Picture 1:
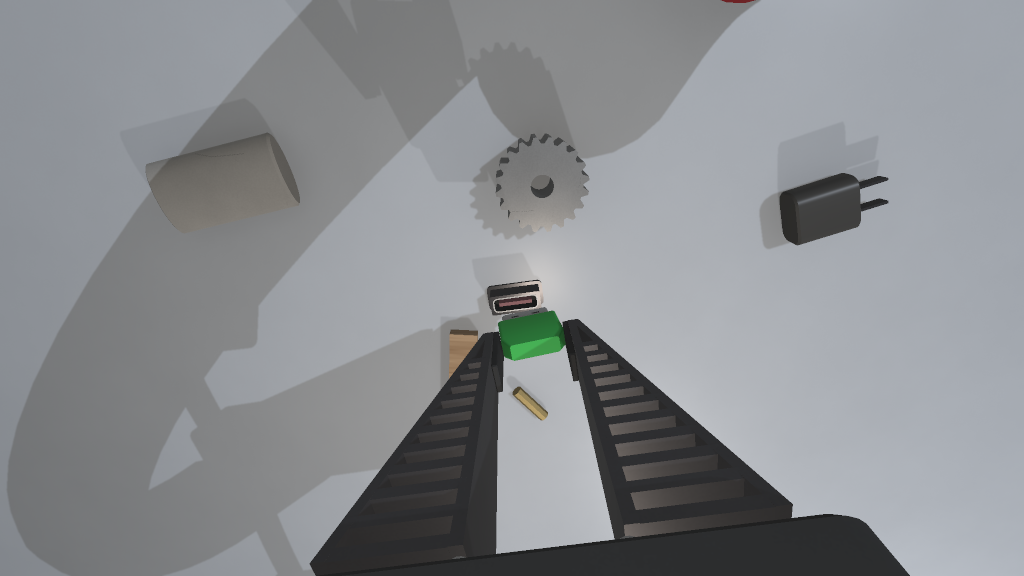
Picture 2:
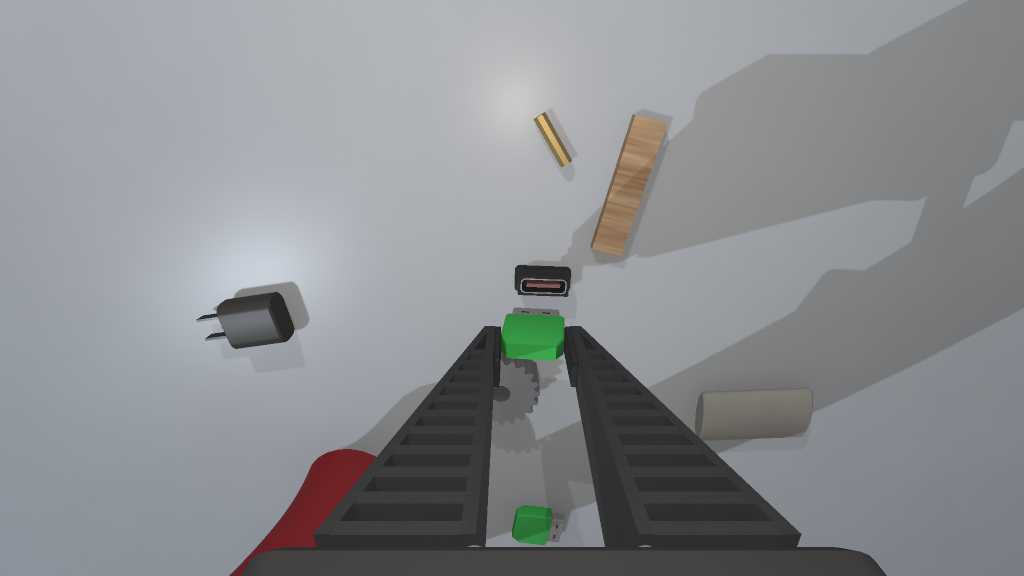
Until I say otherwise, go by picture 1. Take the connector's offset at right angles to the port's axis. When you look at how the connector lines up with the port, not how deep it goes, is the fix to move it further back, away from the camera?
Yes

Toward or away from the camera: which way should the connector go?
Away from the camera

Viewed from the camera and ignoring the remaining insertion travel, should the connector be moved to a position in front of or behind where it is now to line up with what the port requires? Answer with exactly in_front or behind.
behind

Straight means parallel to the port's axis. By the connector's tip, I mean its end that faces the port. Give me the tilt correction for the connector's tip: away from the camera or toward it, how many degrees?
Toward the camera, 3°

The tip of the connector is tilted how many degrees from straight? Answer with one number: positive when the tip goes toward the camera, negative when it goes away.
-3°

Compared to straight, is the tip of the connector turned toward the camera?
No

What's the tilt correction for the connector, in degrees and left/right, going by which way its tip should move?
6° right

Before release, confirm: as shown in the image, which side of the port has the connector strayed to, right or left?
Right

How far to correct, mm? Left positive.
5 mm

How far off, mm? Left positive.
-5 mm
